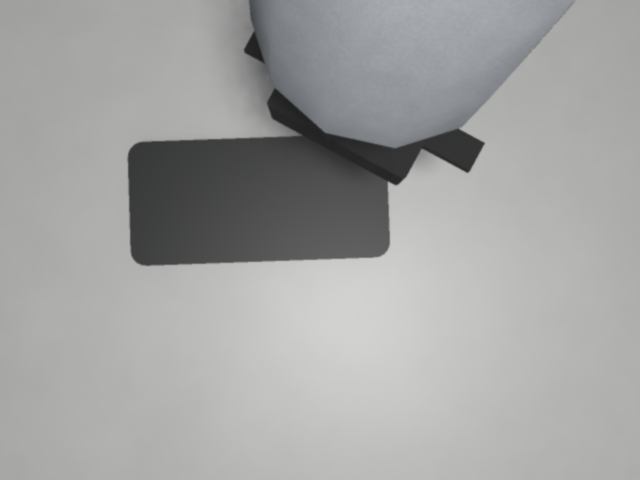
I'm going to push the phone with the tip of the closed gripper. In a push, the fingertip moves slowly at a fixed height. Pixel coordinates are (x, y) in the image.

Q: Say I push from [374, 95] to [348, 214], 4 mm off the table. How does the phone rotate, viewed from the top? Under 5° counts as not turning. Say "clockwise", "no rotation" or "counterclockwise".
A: clockwise
